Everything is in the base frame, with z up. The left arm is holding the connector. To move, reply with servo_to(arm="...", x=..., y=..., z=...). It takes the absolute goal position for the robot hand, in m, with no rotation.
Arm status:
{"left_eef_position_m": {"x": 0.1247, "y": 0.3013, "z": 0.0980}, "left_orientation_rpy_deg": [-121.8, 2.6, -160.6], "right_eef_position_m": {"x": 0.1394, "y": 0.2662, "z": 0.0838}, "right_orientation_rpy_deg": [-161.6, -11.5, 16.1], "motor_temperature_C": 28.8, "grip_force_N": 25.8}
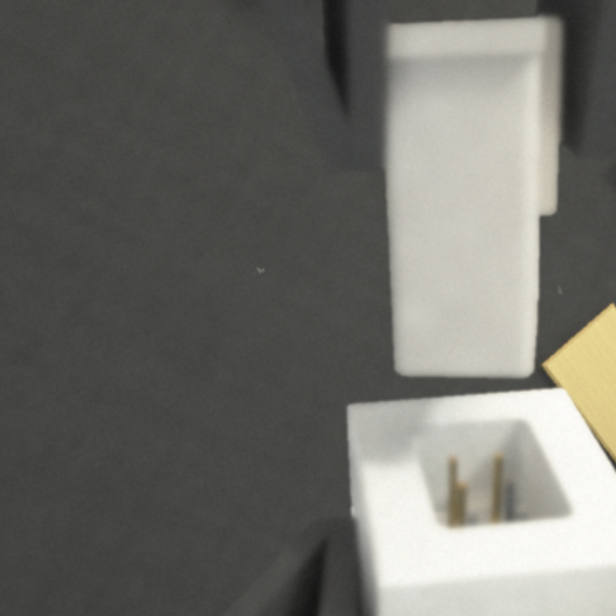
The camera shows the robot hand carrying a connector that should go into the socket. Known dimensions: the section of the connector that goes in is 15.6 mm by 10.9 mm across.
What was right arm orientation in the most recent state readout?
[-161.6, -11.5, 16.1]
